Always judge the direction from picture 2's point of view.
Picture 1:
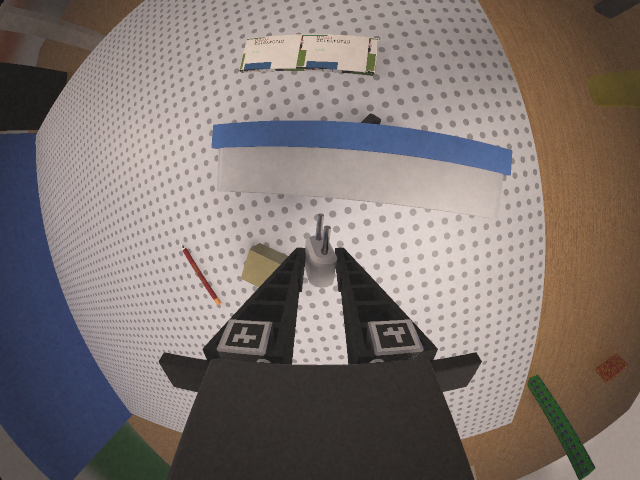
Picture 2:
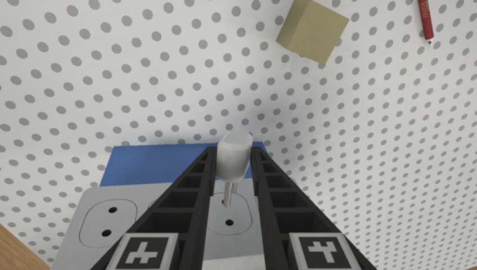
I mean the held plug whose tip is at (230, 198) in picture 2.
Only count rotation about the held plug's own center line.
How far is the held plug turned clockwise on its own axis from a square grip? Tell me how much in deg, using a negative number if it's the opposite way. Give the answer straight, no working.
12
